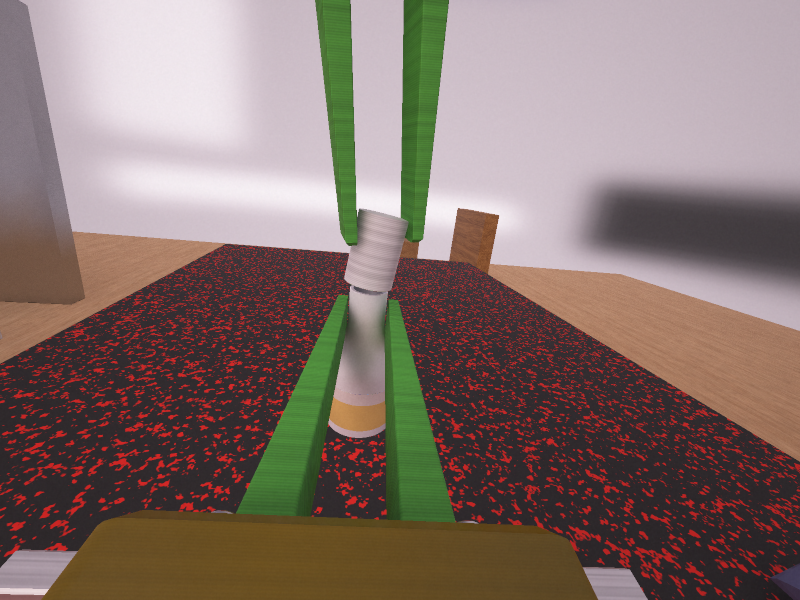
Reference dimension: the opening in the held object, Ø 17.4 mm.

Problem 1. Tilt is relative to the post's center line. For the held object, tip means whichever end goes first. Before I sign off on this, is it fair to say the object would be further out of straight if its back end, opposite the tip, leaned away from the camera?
Yes

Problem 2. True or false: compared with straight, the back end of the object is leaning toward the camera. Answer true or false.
false

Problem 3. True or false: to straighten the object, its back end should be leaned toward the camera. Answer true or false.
true

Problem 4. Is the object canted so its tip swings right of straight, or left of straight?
Left

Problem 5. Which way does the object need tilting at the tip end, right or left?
Right

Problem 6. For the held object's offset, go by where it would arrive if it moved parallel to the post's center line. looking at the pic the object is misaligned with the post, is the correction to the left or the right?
to the right

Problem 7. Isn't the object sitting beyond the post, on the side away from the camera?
No
